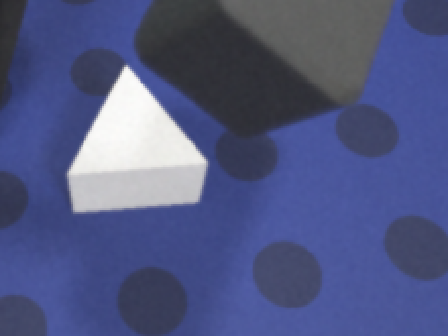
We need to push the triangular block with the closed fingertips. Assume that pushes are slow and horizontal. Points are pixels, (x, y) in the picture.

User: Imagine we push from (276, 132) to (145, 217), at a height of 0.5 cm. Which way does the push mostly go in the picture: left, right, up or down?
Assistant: left

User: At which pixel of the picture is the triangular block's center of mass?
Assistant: (133, 154)

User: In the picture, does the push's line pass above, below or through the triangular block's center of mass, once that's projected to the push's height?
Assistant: Below it

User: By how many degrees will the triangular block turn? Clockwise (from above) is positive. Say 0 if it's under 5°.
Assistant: 59
